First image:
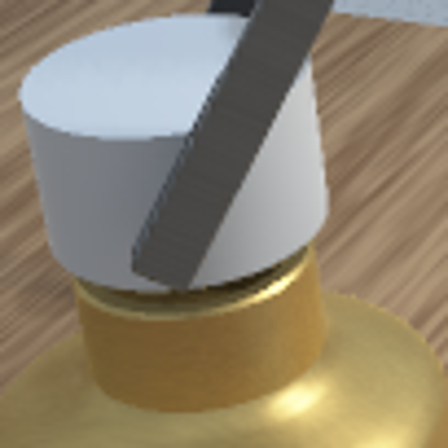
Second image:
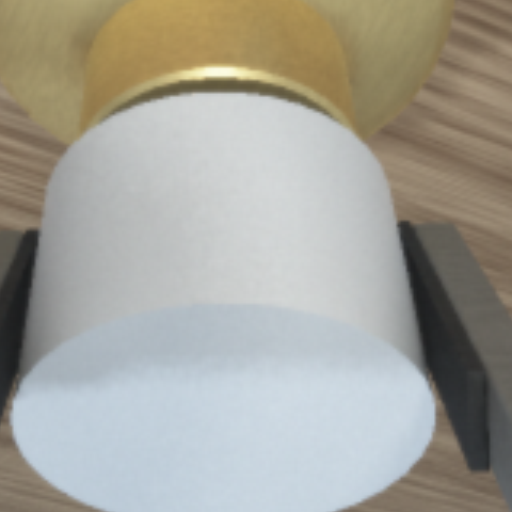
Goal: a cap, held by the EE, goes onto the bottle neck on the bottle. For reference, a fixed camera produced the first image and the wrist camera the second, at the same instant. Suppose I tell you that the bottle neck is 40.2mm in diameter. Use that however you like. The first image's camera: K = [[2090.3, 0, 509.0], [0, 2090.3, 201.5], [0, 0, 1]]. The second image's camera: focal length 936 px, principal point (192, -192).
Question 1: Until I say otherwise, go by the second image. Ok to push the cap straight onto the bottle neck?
Yes. It's lined up and straight, so guide it straight on.
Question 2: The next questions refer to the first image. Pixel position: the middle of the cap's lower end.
(189, 220)
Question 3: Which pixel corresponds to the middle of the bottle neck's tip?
(192, 252)
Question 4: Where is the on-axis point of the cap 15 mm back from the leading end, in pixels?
(176, 139)
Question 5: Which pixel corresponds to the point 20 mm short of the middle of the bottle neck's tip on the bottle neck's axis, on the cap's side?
(175, 144)
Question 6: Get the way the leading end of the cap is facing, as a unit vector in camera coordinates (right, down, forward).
[0.07, 0.88, 0.48]
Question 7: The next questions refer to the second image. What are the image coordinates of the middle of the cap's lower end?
(217, 212)
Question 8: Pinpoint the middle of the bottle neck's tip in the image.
(218, 176)
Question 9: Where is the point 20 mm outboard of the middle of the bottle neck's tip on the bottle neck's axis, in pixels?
(222, 317)
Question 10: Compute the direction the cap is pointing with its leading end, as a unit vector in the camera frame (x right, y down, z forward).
[0.00, -0.50, 0.86]
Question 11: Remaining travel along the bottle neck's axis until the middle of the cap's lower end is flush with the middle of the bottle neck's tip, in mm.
6 mm
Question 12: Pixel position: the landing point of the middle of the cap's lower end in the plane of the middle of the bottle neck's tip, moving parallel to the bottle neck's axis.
(216, 175)
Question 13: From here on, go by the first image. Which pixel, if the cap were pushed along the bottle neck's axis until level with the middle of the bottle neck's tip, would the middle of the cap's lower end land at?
(194, 251)
